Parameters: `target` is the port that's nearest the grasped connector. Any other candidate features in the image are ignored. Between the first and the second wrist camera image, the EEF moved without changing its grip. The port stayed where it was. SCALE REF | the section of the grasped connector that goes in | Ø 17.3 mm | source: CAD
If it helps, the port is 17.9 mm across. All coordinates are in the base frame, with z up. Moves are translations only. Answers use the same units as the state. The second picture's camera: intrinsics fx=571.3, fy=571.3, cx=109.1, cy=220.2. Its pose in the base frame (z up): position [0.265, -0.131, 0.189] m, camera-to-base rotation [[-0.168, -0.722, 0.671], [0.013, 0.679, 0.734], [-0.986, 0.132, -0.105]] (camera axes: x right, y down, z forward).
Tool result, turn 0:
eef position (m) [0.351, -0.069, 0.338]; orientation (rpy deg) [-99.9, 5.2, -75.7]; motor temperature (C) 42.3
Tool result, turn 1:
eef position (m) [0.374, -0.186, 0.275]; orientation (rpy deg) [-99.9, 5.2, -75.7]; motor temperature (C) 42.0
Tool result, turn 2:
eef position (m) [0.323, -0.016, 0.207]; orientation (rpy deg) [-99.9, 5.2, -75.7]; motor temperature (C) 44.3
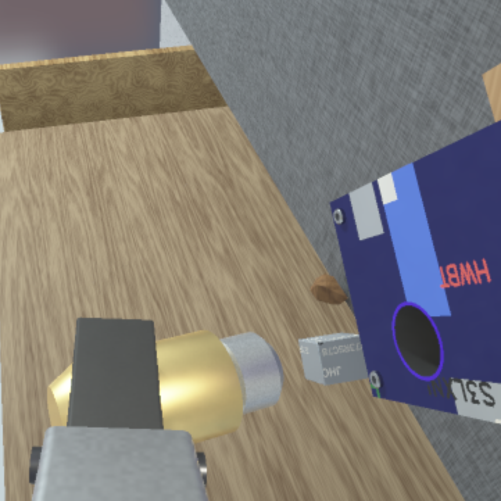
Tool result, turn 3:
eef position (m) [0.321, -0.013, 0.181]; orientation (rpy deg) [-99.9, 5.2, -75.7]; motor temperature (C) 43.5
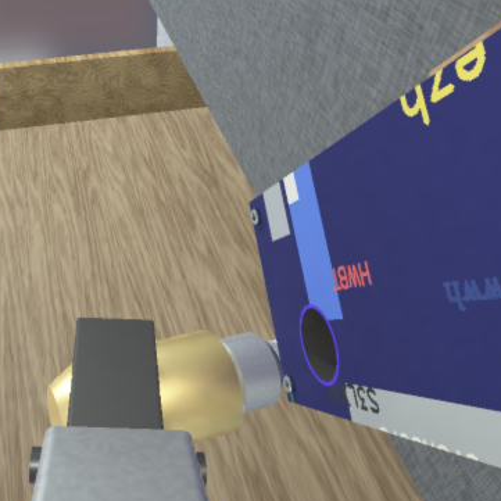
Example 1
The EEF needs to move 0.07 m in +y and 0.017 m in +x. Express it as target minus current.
[0.017, 0.070, 0.000]
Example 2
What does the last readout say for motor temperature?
43.5 C
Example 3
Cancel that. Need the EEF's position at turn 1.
[0.374, -0.186, 0.275]
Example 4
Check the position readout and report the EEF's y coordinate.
-0.013
